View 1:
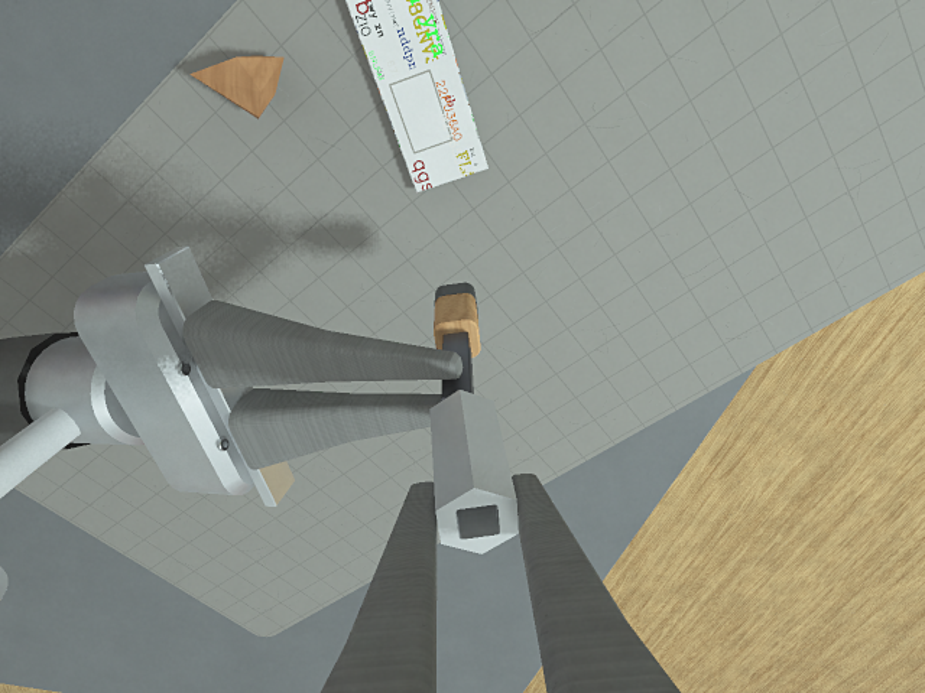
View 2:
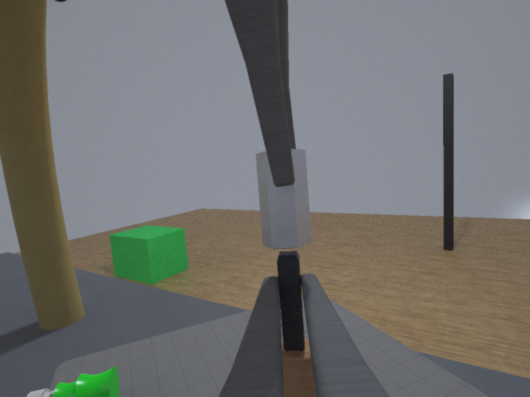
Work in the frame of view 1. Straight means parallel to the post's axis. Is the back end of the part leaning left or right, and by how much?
Right, 4°
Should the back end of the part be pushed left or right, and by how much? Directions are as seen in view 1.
Left, 4°
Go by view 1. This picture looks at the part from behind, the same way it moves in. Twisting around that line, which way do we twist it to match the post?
Counterclockwise.
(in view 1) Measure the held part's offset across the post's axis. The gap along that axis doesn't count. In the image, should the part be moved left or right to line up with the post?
Left
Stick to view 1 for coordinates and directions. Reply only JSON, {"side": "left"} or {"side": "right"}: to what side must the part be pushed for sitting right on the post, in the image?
{"side": "left"}
